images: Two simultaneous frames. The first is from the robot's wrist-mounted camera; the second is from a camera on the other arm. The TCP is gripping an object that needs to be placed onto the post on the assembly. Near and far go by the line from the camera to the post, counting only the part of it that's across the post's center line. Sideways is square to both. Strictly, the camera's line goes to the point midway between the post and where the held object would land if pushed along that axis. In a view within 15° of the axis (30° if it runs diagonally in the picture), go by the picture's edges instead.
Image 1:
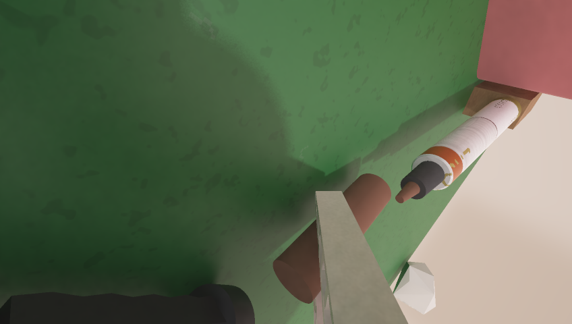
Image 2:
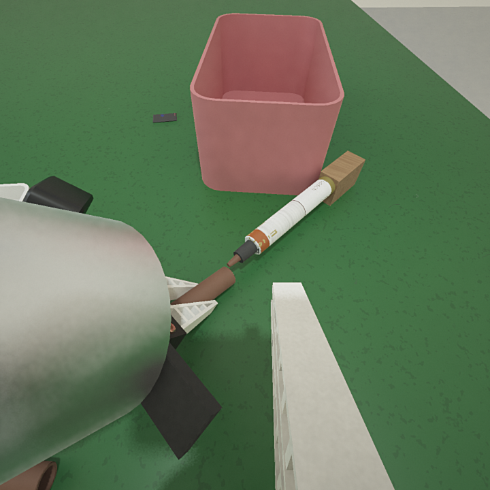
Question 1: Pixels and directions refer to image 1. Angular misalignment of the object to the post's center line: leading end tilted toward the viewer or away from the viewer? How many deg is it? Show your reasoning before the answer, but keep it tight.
If it were straight, the object would be seen about 46° from end-on
It's seen about 43° from end-on
Its rear end leans 46 - 43 = 3° toward the viewer, so its leading end points away from the viewer
Final answer: 3 degrees away
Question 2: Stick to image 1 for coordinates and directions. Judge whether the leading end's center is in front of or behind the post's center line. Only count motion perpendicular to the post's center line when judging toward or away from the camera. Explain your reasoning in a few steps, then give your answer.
Image 1: leading end at (373, 189), post at (399, 199)
Image 2: leading end at (228, 274), post at (228, 265)
Let g be the gap along the axis, d the offset away from image 1's camera, and s the offset downward in image 1
s ≈ -7.9 mm
In image 1 it looks 3.8 mm out along the axis: 0.69 g + 0.73 d + 0.05 s = 3.8
In image 2 it looks 3.7 mm out along the axis: 0.94 g - 0.01 d - 0.34 s = 3.7
Solving: g = 1.1 mm, d = 4.7 mm
Final answer: Behind
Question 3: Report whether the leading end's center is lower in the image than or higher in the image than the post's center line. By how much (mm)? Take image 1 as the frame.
7.9 mm higher
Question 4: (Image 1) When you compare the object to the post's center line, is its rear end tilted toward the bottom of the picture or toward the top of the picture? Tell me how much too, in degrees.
8 degrees down
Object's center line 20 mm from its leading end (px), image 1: (343, 222)
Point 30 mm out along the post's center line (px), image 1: (340, 250)
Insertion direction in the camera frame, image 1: [0.77, -0.39, 0.51]
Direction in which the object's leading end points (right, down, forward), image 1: [0.66, -0.46, 0.59]
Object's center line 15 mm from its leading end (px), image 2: (211, 287)
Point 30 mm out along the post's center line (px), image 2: (190, 296)
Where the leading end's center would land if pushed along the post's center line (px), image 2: (230, 273)
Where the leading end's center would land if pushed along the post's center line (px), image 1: (375, 187)
